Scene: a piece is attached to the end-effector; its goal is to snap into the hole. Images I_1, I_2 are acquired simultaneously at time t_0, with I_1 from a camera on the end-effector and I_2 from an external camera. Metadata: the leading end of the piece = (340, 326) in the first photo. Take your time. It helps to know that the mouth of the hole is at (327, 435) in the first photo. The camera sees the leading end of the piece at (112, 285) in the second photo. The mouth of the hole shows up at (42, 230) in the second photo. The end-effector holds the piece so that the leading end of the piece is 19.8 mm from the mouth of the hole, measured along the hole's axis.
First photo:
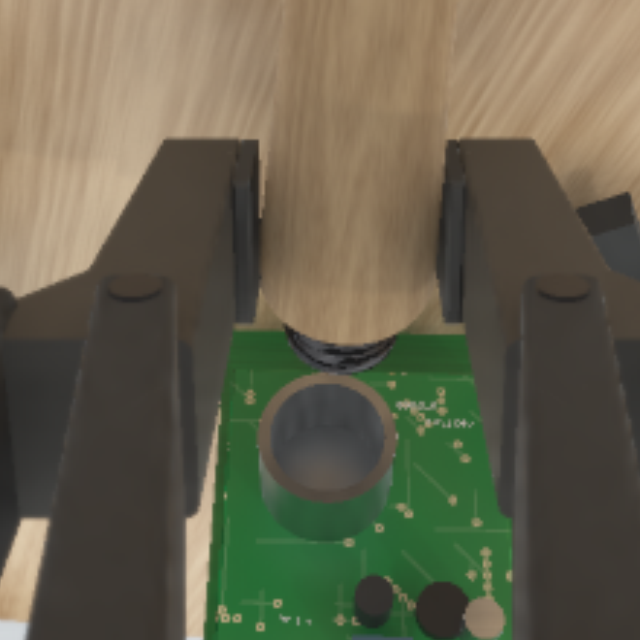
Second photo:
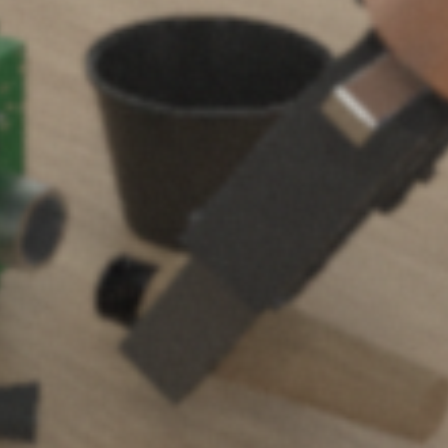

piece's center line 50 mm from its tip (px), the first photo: (363, 79)
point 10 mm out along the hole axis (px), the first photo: (328, 404)
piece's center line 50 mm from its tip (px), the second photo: (307, 361)
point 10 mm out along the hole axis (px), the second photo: (79, 243)
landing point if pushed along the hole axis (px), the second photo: (39, 260)
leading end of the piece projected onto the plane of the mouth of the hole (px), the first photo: (337, 391)

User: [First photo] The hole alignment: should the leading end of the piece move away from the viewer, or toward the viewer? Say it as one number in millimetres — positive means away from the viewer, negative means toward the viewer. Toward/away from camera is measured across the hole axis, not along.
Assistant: -7.0

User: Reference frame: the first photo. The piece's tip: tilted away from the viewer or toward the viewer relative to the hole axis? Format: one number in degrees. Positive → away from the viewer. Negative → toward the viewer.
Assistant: -2

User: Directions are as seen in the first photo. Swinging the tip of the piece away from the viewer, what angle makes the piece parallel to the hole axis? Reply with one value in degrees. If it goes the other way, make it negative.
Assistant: 2

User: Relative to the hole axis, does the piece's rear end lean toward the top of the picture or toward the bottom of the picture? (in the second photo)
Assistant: down

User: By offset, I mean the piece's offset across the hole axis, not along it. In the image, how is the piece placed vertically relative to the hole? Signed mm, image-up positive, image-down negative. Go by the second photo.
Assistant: -6.6 mm

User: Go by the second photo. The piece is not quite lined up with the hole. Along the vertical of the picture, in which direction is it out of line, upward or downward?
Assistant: Downward
